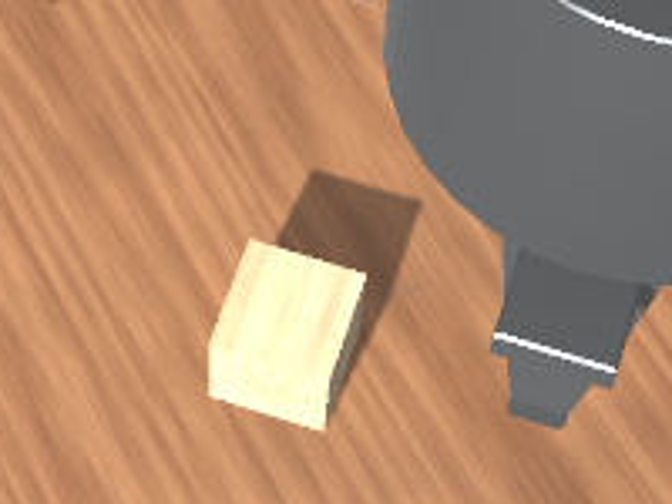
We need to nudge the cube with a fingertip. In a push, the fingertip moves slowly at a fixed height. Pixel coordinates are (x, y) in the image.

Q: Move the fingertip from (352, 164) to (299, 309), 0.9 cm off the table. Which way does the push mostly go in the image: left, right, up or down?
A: down

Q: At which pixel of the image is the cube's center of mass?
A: (286, 336)

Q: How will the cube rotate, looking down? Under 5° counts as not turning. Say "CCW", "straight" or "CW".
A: straight
